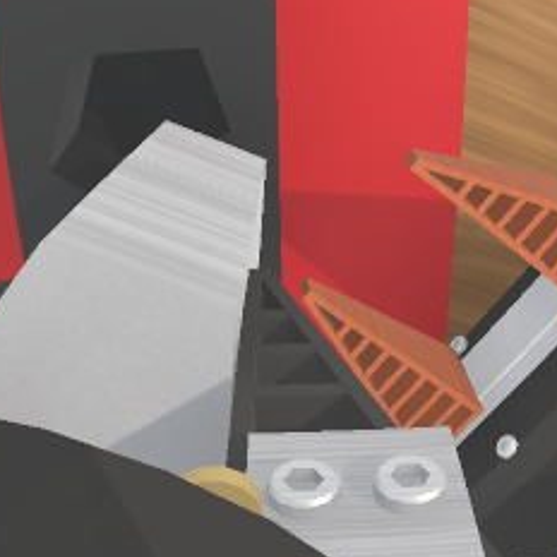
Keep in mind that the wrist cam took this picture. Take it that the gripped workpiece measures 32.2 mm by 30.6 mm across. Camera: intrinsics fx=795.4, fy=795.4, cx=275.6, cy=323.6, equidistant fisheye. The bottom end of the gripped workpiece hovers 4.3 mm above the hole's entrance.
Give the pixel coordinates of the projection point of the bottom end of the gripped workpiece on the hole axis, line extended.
(139, 141)

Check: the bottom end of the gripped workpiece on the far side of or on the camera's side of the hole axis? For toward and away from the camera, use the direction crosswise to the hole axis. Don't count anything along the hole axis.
Far side

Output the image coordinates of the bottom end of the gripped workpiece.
(190, 205)

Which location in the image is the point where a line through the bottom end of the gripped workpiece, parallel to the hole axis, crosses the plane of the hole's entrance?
(191, 197)

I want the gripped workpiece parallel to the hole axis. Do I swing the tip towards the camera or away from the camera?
Towards

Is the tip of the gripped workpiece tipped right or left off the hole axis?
Right

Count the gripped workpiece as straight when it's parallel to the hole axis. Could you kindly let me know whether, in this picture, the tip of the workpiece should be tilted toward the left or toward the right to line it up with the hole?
The tip should be tilted toward the left.

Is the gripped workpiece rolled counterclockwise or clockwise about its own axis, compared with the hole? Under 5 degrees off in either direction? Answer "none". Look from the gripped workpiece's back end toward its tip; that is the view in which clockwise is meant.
Clockwise

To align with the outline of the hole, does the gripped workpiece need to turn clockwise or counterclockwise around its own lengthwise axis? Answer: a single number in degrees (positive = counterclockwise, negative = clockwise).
23.5

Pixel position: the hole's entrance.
(141, 134)

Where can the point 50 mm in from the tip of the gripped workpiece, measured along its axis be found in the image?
(142, 302)
